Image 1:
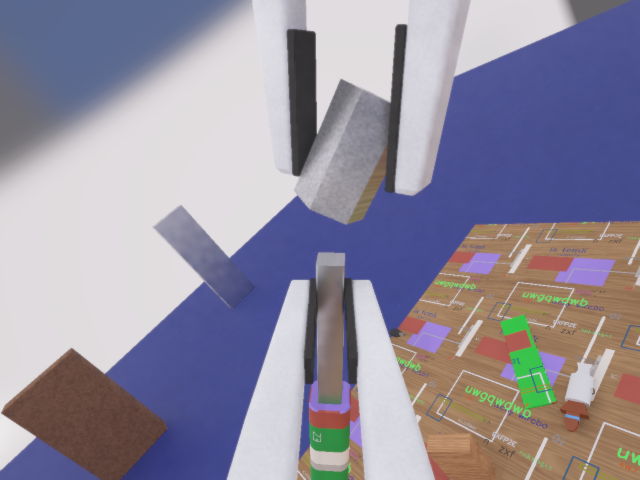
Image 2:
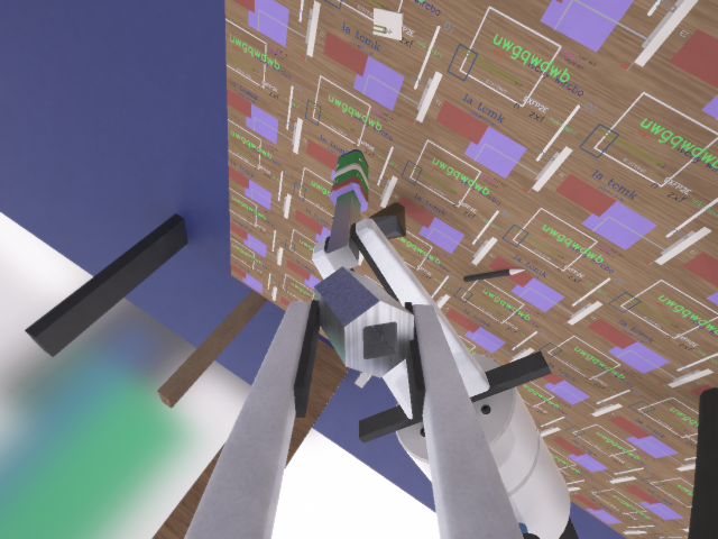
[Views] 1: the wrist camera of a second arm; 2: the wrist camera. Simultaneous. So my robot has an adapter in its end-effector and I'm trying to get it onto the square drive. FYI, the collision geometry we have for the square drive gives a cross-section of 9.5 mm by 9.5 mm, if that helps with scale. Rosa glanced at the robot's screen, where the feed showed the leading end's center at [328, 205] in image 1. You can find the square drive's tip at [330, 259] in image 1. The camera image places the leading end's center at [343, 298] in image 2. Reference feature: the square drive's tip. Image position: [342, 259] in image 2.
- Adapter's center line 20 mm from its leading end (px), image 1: [356, 145]
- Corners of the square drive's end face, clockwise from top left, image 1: [318, 252], [345, 253], [344, 266], [315, 265]
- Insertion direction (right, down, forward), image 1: [0.00, 0.91, 0.42]
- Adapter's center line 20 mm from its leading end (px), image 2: [362, 320]
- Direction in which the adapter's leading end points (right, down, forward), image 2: [-0.35, -0.27, 0.90]
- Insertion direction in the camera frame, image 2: [-0.01, -0.49, 0.87]
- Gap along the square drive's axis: 20.7 mm
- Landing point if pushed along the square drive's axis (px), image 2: [345, 268]
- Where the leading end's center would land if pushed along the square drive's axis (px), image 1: [328, 264]
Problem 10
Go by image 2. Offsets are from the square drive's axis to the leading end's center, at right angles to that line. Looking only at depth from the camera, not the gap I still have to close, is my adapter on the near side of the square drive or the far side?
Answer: It's on the far side.
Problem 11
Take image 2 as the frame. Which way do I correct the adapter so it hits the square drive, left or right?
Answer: left
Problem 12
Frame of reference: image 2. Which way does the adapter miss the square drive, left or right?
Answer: right
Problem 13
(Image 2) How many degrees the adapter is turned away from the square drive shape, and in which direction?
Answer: 27° clockwise
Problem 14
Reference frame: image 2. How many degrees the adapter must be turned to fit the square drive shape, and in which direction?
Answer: 27° counterclockwise
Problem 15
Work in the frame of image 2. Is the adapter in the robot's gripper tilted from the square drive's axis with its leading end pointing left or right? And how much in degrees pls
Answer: 19 degrees left
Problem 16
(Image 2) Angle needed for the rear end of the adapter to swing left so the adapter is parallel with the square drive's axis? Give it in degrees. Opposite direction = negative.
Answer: 19
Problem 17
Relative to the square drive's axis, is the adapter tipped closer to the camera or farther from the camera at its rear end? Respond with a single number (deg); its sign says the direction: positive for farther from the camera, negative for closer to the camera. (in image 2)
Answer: -15
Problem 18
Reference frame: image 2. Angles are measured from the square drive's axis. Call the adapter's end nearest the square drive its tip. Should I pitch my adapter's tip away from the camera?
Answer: No.
